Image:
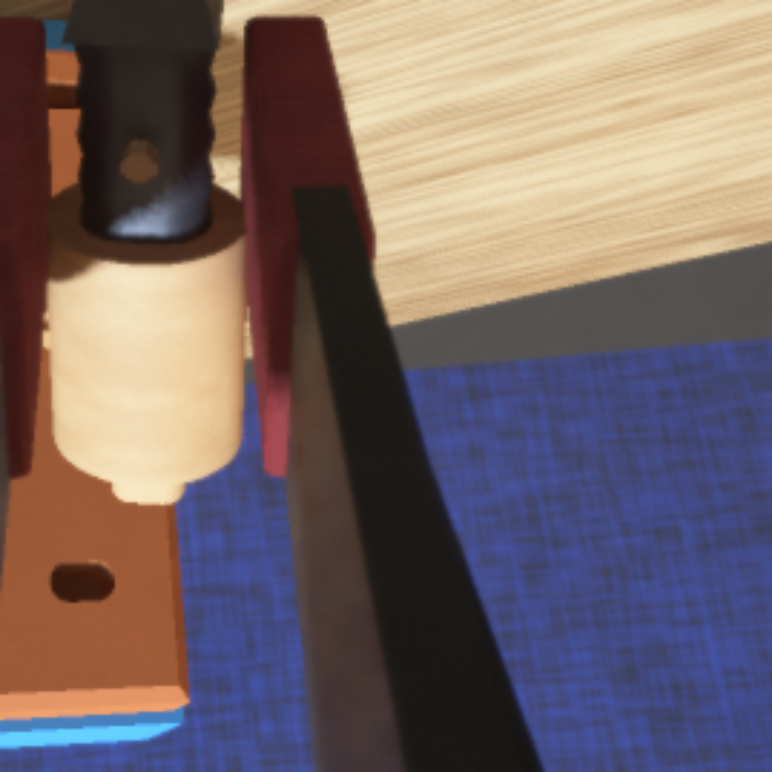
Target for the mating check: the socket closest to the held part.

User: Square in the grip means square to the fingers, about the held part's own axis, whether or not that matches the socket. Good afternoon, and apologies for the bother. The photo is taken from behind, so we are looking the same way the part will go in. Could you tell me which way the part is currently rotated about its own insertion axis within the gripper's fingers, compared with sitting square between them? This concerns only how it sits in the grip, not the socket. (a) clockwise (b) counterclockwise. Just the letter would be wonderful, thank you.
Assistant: a

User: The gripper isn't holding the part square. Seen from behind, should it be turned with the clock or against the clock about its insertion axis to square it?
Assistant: It should be turned against the clock.

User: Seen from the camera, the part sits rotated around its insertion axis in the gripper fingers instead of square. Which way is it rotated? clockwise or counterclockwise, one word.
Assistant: clockwise

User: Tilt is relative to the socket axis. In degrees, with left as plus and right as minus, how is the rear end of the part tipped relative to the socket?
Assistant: +12°

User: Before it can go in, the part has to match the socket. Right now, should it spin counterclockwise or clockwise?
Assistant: counterclockwise

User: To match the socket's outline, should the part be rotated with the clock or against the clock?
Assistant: against

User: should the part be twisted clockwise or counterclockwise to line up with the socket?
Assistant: counterclockwise

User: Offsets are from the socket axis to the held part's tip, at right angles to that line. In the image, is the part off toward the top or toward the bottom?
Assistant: Top

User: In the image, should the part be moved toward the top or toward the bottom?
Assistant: Bottom

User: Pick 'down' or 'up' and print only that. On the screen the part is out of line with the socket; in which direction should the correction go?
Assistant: down

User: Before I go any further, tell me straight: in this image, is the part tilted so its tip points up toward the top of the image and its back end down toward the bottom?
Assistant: No
